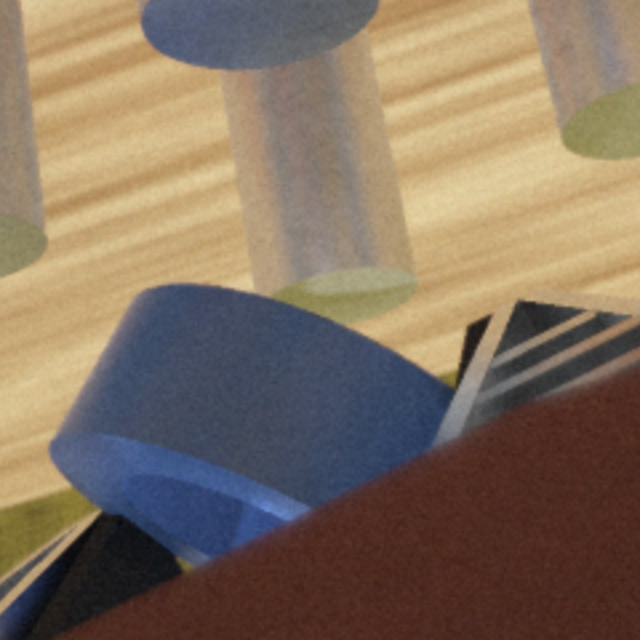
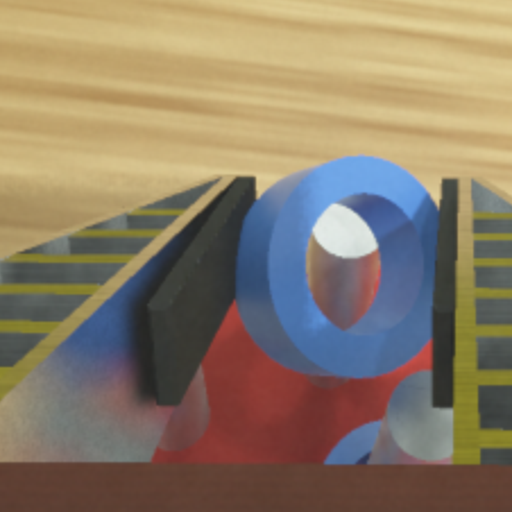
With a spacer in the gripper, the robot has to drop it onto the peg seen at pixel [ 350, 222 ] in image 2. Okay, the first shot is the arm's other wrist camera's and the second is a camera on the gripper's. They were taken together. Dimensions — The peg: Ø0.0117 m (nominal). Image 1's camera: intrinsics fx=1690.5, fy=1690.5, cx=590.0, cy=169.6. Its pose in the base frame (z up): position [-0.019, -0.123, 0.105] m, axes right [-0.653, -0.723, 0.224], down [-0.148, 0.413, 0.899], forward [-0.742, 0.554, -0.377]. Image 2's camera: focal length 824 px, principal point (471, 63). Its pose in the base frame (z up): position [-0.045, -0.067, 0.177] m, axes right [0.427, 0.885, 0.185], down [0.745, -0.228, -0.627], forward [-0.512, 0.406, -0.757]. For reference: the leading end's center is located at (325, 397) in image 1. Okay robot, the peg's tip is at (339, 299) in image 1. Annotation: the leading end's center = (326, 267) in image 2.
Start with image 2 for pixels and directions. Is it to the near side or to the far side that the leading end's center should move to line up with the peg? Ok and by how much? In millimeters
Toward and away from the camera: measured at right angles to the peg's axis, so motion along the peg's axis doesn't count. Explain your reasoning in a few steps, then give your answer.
Image 2: leading end at (326, 267), peg at (350, 222)
Image 1: leading end at (325, 397), peg at (339, 299)
Let g be the gap along the axis, d the offset away from image 2's camera, and s the offset to the right in image 2
s ≈ -2.5 mm
In image 2 it looks -6.3 mm out along the axis: 0.48 g + 0.88 d + 0.02 s = -6.3
In image 1 it looks 5.9 mm out along the axis: 0.94 g + 0.32 d + 0.11 s = 5.9
Solving: g = 11.0 mm, d = -13.1 mm
Answer: Far side, 13.1 mm
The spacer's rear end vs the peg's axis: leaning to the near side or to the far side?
Near side
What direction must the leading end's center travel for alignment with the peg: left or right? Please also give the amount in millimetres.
Right, 2.5 mm
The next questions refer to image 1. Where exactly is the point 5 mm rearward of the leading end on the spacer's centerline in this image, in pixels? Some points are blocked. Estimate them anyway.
(290, 468)
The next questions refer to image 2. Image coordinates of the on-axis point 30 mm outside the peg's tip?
(368, 107)
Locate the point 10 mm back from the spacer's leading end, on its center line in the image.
(367, 262)
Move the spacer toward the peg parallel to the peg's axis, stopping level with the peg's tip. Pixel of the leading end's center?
(322, 301)
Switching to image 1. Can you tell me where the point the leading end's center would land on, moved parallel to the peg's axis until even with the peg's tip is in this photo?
(297, 238)
